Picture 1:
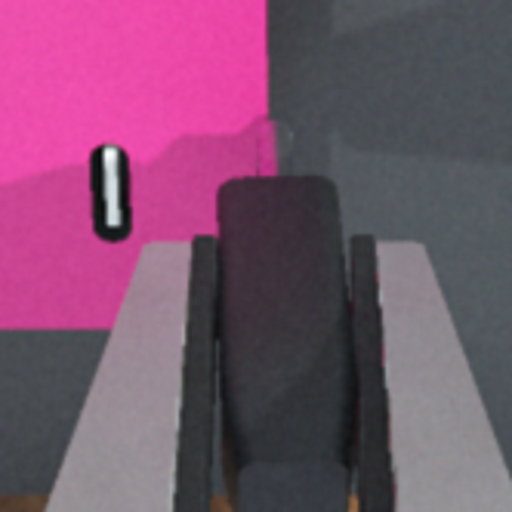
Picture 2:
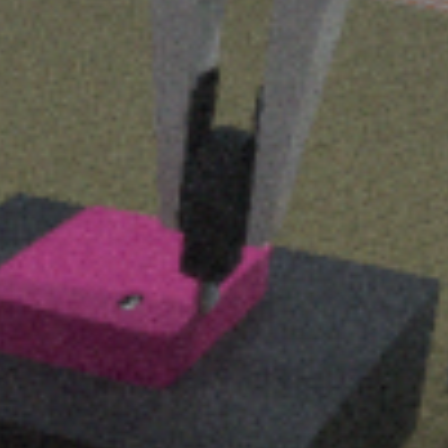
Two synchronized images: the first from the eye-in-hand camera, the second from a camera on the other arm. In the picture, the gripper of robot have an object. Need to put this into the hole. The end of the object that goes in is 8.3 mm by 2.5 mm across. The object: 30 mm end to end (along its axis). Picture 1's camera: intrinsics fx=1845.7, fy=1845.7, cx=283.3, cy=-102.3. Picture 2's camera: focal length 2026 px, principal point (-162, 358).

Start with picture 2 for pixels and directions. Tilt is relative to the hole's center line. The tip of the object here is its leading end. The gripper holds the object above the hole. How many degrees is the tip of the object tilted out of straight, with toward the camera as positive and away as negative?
-7°
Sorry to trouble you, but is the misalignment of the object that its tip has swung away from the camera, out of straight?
Yes
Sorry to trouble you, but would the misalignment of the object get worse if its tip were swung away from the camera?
Yes
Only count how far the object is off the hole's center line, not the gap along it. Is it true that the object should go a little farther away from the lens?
Yes
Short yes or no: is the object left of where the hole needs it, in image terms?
No
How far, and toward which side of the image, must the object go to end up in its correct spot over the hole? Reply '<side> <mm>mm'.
left 12.1mm
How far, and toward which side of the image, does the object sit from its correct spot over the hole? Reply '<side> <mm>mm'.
right 12.1mm
